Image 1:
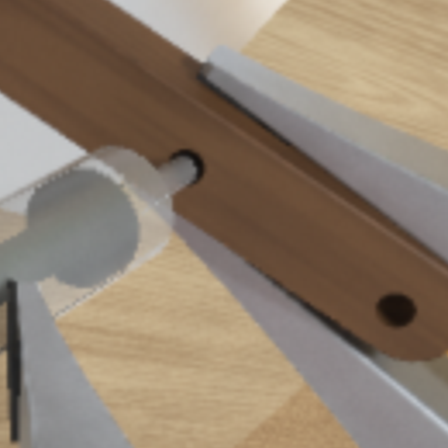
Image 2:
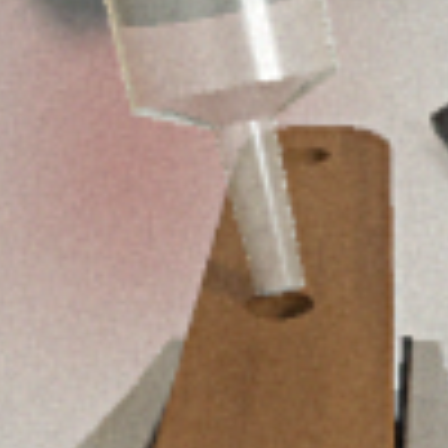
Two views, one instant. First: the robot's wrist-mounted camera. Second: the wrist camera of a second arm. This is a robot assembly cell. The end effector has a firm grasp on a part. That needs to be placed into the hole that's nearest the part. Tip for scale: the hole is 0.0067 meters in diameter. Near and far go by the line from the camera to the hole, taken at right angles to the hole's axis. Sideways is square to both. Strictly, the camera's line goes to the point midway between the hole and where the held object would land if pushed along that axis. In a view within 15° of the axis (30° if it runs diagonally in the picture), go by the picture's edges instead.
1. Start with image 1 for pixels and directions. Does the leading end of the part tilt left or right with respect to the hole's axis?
right
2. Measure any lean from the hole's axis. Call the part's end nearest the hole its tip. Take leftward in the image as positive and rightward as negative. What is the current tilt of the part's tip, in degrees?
-19.4°
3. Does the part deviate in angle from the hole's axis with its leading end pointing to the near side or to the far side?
near side
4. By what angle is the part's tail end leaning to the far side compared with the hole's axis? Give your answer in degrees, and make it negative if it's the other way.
9.0
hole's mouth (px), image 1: [185, 167]
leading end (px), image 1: [184, 169]
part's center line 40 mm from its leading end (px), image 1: [41, 250]
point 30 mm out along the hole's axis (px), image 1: [149, 237]
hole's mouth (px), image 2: [279, 304]
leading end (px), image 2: [280, 290]
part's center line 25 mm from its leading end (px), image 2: [221, 27]
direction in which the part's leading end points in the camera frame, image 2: [0.20, 0.97, 0.15]
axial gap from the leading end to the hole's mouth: 1.5 mm
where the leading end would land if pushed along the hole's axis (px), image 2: [281, 304]
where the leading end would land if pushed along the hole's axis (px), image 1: [185, 166]
